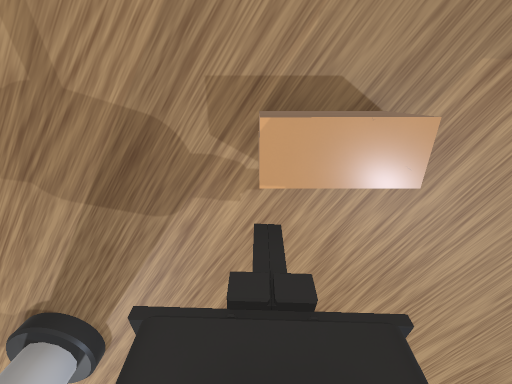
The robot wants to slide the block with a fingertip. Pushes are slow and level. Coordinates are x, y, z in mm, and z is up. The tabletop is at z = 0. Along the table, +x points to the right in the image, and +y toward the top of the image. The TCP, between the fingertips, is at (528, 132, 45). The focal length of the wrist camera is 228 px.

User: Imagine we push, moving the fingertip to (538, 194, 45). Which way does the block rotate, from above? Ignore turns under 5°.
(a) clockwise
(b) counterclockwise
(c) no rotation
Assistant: a

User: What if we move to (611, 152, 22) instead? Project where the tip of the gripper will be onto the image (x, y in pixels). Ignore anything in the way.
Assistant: (382, 193)

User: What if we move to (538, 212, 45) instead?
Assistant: (289, 104)

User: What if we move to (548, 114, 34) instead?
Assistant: (293, 248)
